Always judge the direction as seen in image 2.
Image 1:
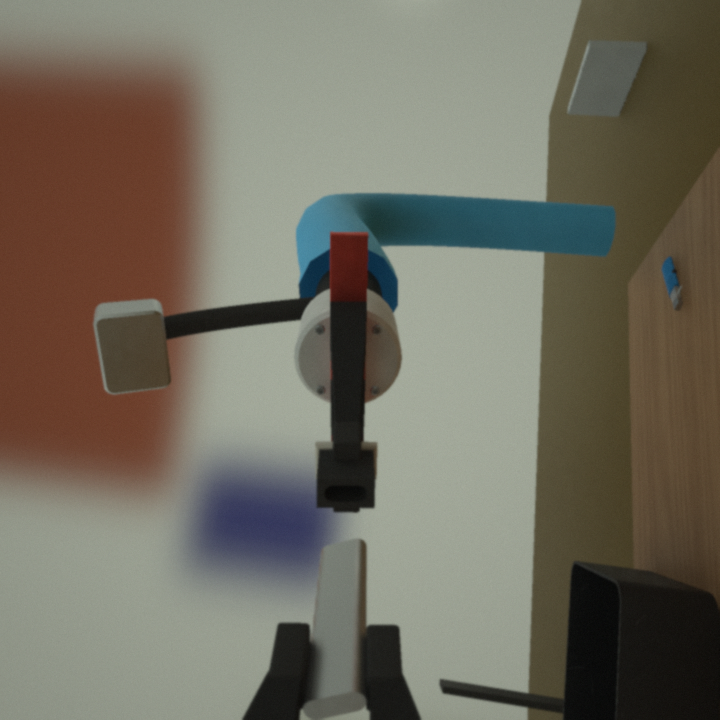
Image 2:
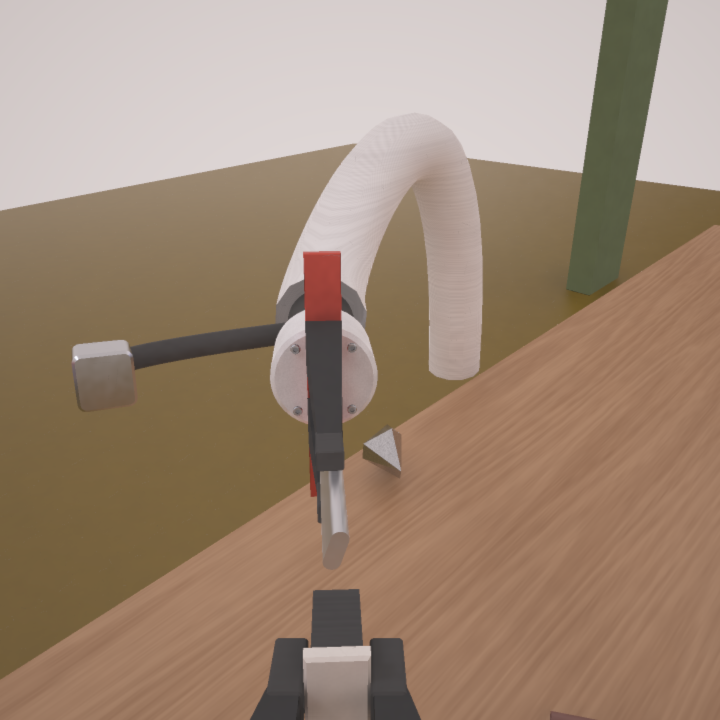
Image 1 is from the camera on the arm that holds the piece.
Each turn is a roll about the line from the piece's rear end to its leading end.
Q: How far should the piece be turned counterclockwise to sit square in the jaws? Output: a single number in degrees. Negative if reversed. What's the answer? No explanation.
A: 17.8
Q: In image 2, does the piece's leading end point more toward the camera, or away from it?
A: Toward
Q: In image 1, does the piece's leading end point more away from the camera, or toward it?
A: Away
